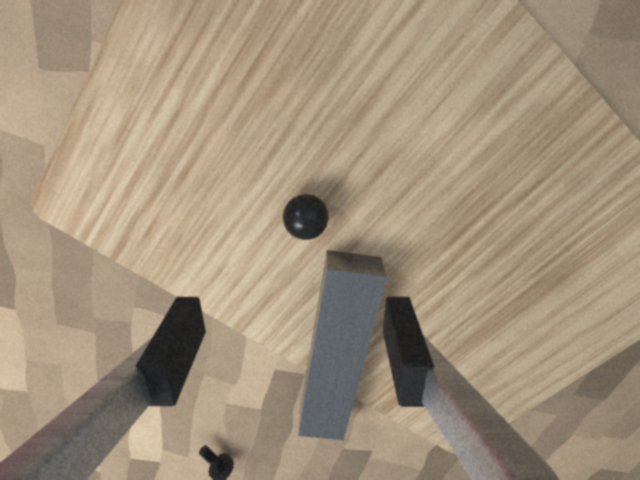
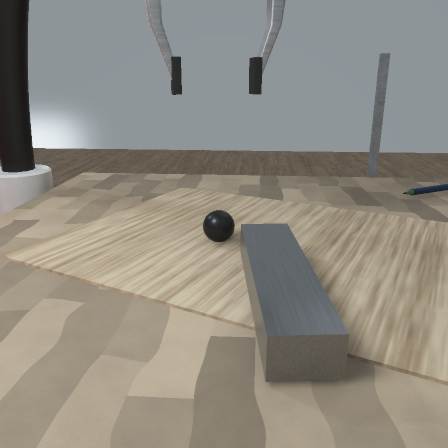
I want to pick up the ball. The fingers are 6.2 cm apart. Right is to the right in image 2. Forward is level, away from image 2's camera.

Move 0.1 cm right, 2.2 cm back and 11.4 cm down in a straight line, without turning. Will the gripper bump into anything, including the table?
No
